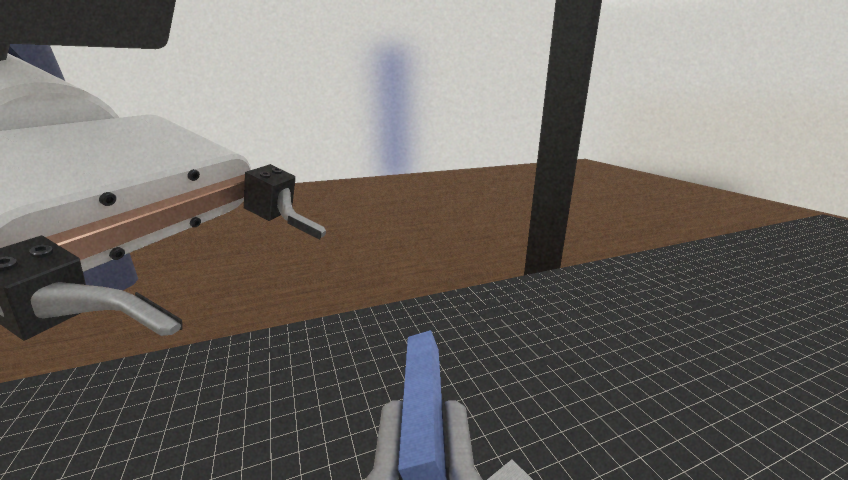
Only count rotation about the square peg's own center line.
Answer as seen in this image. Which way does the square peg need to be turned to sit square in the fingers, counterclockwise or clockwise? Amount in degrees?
19° clockwise
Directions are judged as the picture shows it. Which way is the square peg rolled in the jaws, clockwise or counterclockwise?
Counterclockwise
